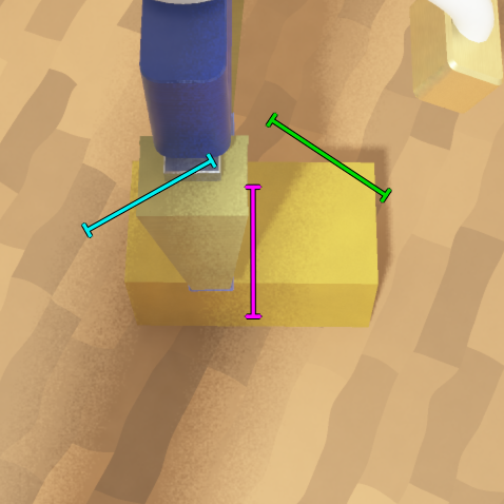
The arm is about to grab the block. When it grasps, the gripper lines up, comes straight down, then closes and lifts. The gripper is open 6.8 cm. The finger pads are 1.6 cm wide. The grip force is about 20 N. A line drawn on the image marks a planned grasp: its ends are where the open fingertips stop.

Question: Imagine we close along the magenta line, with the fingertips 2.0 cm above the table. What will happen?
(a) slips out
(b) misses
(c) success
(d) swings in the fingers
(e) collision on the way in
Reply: c
